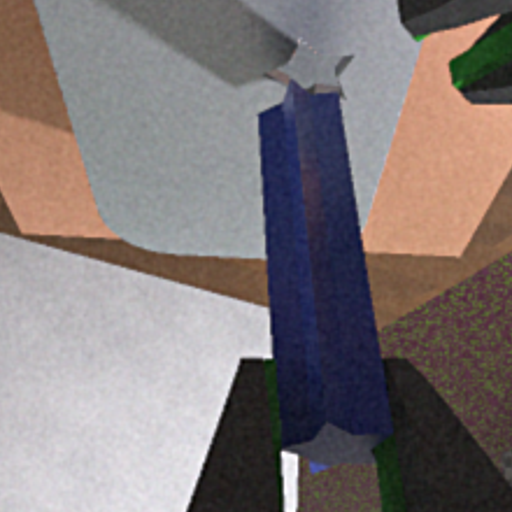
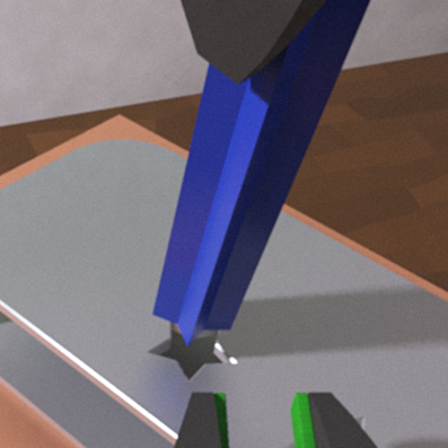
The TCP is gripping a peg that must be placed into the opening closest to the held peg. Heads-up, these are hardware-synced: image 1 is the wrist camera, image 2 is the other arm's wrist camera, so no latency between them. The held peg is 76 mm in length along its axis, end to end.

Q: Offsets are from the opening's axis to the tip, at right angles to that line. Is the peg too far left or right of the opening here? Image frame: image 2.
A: left

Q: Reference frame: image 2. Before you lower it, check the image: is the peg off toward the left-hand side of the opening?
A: Yes

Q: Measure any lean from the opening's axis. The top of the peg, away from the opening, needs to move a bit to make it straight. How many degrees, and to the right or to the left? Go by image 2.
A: 6° to the left

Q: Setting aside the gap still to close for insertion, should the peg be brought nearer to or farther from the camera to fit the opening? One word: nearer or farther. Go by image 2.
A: nearer

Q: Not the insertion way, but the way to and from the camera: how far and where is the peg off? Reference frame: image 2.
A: 3 mm too far from the camera

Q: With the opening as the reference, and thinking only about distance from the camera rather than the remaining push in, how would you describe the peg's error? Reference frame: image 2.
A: Further from the camera than the target

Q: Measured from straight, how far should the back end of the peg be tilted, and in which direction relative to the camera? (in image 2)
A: 10°, away from the camera
